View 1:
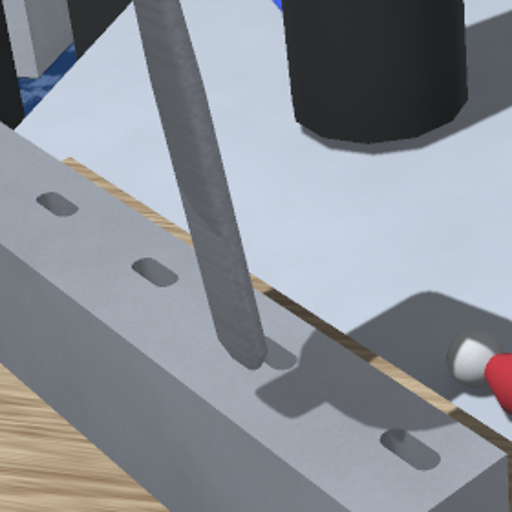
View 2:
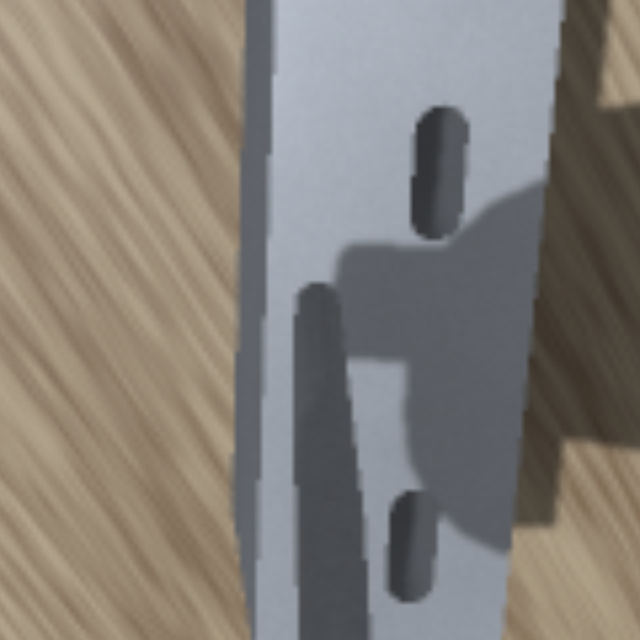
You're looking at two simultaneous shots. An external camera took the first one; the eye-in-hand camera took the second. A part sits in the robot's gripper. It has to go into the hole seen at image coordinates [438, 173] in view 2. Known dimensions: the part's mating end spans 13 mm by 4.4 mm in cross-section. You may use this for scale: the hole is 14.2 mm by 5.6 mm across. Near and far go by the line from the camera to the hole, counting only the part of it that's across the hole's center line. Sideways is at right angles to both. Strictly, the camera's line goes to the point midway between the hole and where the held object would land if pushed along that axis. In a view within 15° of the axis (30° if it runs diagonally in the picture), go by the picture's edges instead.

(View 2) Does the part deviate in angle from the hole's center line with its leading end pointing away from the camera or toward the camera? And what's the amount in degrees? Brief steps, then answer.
If it were straight, the part would be seen about 20° from end-on
It's seen about 17° from end-on
Its tail end leans 20 - 17 = 3° toward the camera, so its leading end points away from the camera
Final answer: away, 3 degrees
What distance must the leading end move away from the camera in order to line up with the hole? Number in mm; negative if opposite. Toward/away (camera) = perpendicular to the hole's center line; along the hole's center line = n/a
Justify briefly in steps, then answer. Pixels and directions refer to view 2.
View 2: leading end at x=314, y=334, hole at x=438, y=173
View 1: leading end at x=246, y=360, hole at x=270, y=352
Let g be the gap along the axis, d the offset away from view 2's camera, and s the offset to the right in view 2
s ≈ -18.0 mm
In view 2 it looks 6.7 mm out along the axis: 0.3 g + 0.94 d + 0.14 s = 6.7
In view 1 it looks -0.7 mm out along the axis: 0.8 g - 0.31 d + 0.51 s = -0.7
Solving: g = 12.8 mm, d = 5.7 mm
Final answer: -5.7
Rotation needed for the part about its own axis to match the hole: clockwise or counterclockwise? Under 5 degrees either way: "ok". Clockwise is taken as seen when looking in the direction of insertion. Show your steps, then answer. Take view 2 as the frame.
Across its leading end, its midline runs from x=301, y=333 to x=327, y=334
Matched to the hole, that would run from x=301, y=333 to x=327, y=334
So it's rolled about 0°
Final answer: ok
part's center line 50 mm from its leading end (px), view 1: x=189, y=132
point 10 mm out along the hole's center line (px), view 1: x=265, y=312
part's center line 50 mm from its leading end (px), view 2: x=327, y=522
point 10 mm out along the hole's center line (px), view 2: x=454, y=199
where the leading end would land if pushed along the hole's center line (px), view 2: x=303, y=295
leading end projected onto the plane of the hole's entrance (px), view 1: x=253, y=413
